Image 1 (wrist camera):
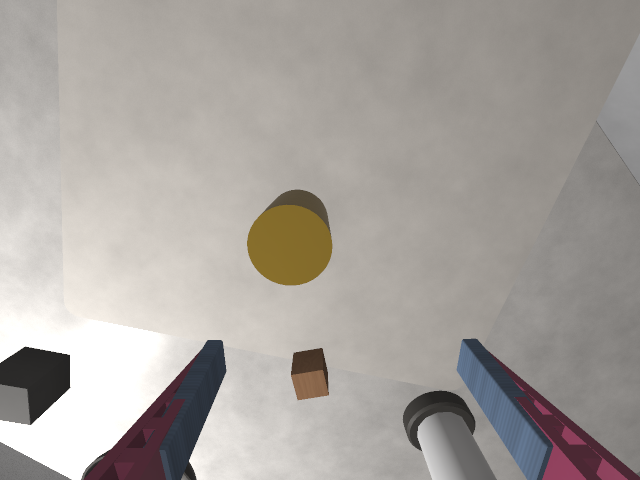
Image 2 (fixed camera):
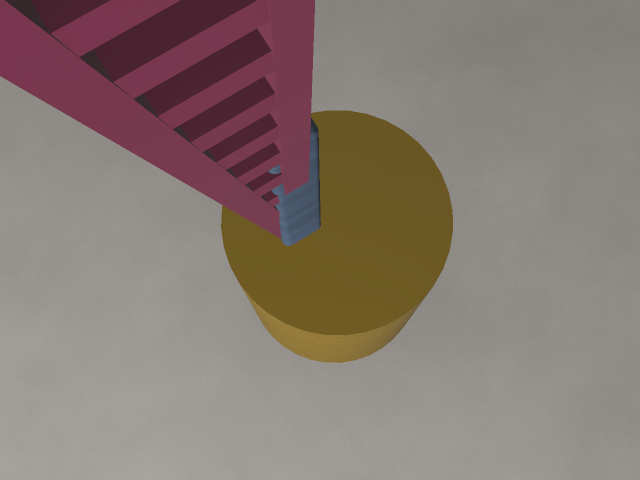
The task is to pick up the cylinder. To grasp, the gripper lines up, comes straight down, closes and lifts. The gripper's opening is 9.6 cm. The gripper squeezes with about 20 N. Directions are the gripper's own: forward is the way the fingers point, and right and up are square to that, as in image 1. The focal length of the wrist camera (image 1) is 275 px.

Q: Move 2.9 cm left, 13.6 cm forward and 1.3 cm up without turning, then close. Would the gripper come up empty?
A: No
